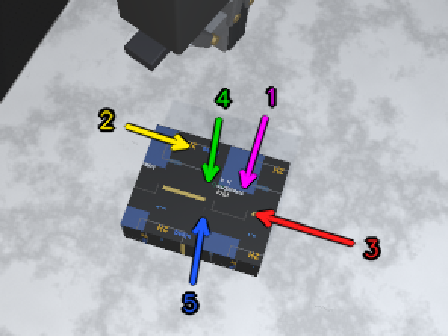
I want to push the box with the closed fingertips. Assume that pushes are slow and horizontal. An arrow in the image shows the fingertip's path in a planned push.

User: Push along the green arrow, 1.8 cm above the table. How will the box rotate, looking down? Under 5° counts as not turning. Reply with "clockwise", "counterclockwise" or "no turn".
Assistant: no turn
